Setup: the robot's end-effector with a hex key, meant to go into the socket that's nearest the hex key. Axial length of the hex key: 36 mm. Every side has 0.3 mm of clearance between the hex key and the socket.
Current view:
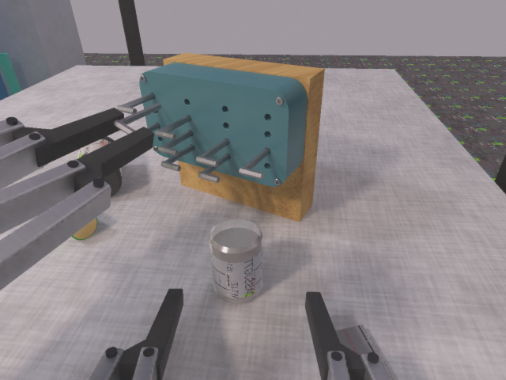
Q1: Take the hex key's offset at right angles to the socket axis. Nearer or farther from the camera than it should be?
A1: farther

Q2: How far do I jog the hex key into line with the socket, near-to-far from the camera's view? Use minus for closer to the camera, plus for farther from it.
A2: -1.4 mm

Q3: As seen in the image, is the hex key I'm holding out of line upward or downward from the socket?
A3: upward

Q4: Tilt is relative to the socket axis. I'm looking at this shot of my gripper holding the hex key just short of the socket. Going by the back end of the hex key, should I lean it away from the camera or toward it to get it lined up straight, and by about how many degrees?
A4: Away from the camera, 2.4°

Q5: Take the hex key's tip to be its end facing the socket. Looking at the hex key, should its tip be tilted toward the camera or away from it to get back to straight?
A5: toward

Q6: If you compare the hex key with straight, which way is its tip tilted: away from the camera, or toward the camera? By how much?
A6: Away from the camera, 2.4 degrees
